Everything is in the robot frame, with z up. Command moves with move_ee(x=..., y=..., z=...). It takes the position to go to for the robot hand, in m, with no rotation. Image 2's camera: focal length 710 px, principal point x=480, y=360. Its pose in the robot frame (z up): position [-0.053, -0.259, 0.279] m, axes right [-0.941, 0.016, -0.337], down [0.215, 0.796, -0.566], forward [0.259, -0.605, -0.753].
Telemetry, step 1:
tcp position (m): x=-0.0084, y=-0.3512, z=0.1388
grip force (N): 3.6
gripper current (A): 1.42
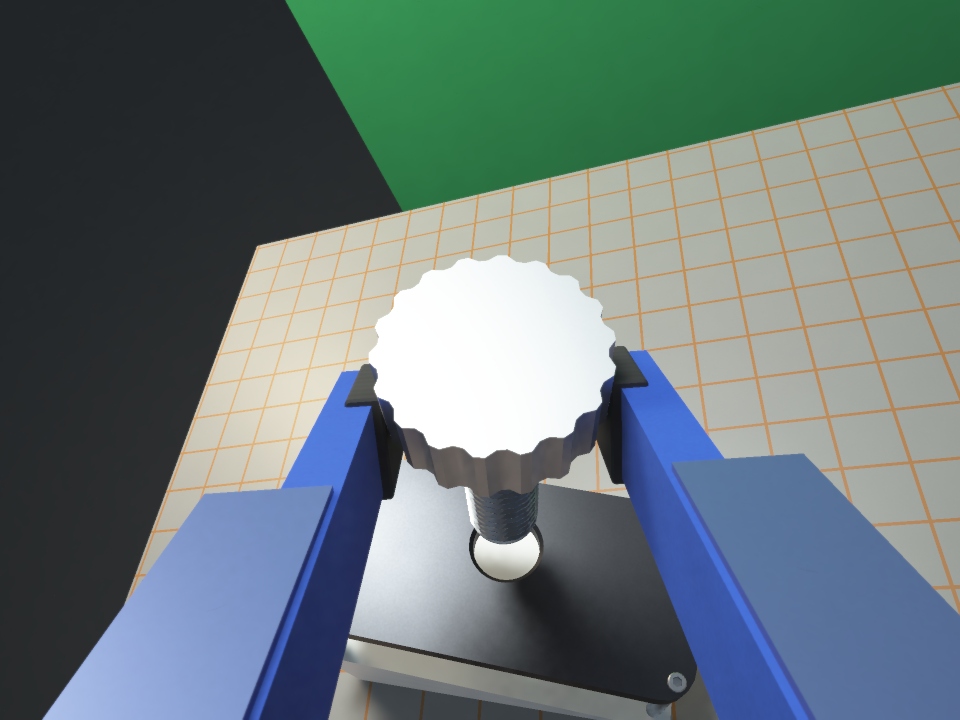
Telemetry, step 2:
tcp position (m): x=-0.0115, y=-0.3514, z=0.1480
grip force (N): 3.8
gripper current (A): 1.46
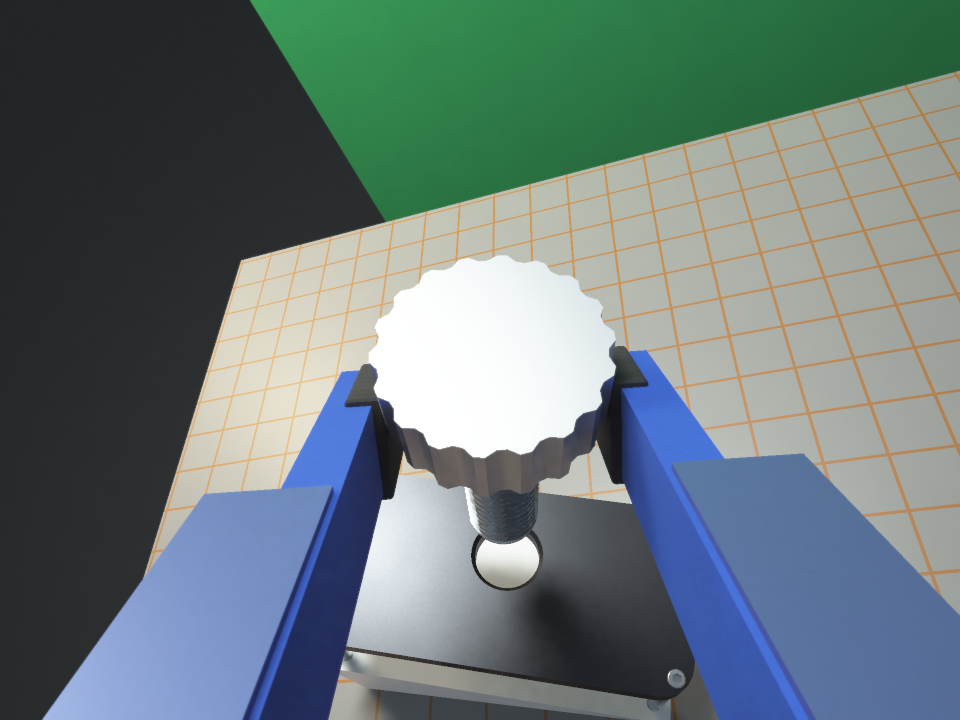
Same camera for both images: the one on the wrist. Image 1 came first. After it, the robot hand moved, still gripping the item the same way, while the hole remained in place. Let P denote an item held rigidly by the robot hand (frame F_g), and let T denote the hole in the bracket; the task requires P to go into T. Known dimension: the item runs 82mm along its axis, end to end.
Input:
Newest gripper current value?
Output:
1.46 A

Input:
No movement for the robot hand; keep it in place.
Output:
move_ee(x=-0.0115, y=-0.3514, z=0.1480)

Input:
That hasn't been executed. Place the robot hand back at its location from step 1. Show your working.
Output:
Now at x=-0.0115, y=-0.3514, z=0.1480
Move by x=0.0031, y=0.0002, z=-0.0092
x: -0.0115 + 0.0031 = -0.0084
y: -0.3514 + 0.0002 = -0.3512
z: 0.1480 - 0.0092 = 0.1388
So: move_ee(x=-0.0084, y=-0.3512, z=0.1388)
